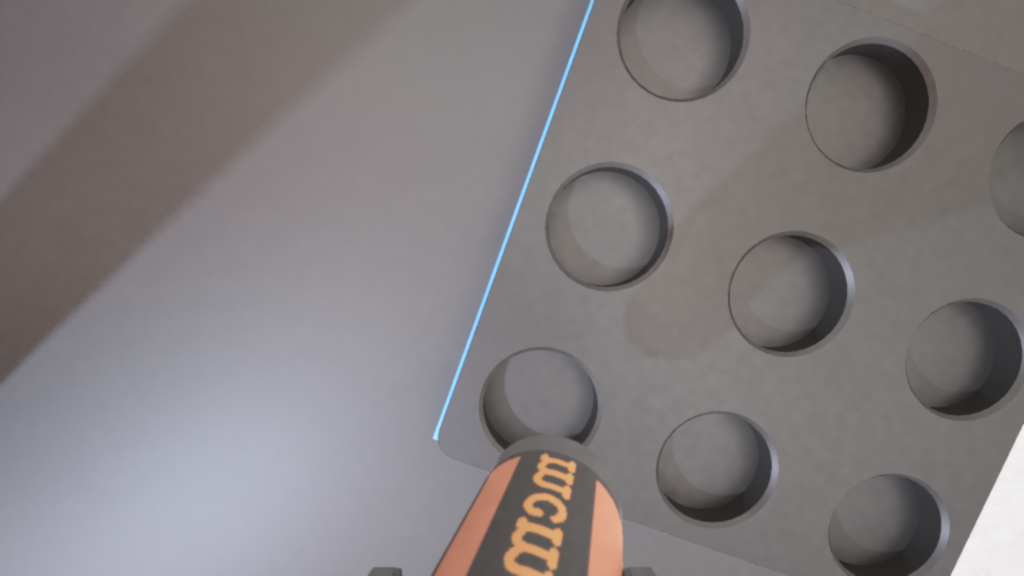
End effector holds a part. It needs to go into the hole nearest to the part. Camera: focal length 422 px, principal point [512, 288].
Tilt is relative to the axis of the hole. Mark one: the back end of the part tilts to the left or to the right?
left
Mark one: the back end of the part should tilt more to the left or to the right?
right
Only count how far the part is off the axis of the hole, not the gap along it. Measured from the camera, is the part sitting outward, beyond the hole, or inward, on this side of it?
Outward
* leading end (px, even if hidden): [553, 494]
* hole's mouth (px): [540, 407]
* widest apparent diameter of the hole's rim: 116 px
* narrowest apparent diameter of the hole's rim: 112 px
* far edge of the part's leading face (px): [562, 549]
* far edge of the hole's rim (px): [550, 462]
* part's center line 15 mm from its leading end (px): [543, 535]
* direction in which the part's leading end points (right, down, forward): [0.24, -0.10, 0.97]
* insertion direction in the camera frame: [0.00, -0.08, 1.00]
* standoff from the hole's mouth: 50 mm
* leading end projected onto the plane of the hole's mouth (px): [540, 416]
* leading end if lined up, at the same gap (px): [554, 483]
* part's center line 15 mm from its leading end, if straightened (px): [560, 536]
